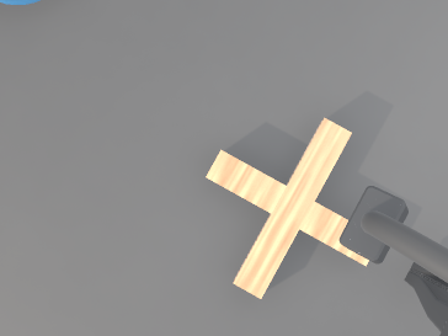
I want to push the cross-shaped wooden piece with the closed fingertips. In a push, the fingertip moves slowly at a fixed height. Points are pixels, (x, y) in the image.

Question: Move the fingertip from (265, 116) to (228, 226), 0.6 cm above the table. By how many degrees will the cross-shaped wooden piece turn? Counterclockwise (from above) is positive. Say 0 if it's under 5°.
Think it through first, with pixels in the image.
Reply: In the image, it goes mostly down.
The center of mass is at (292, 207).
The push's line passes left of the center of mass.
Pushing down, left of the center of mass, turns it counterclockwise.
Answer: 41
